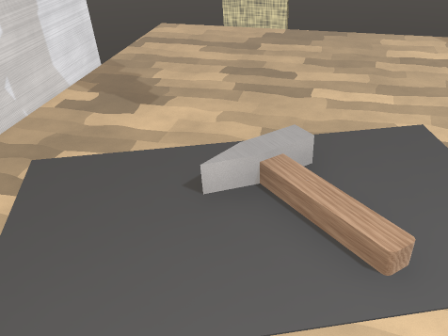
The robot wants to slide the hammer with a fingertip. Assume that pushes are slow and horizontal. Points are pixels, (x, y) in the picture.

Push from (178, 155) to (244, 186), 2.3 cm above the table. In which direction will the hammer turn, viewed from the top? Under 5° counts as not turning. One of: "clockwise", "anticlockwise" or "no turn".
anticlockwise
